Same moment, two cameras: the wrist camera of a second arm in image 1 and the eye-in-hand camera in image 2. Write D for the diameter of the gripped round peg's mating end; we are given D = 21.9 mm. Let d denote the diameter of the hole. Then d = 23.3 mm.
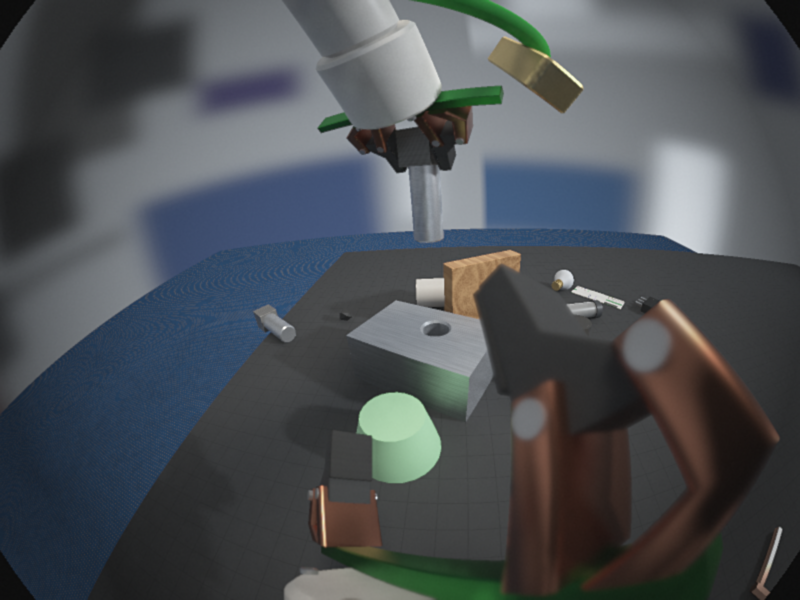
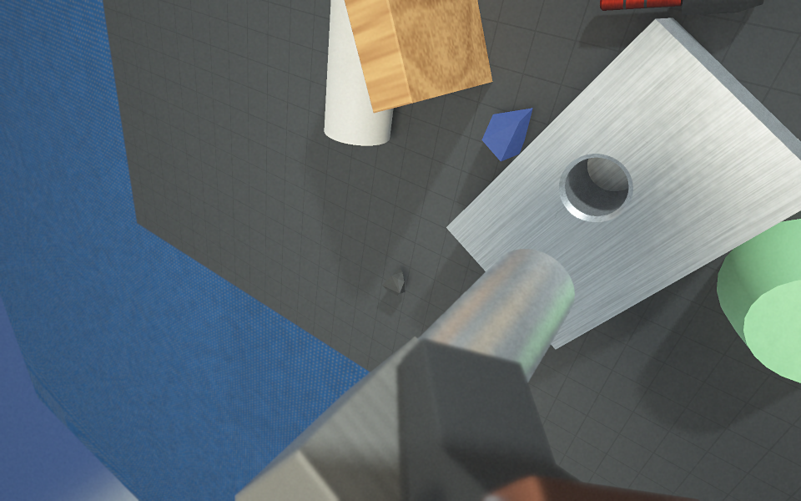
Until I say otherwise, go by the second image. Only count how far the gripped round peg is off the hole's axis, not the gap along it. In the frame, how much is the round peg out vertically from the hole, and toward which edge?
3 mm, toward the bottom edge
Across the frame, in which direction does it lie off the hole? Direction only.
right
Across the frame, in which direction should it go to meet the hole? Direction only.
left
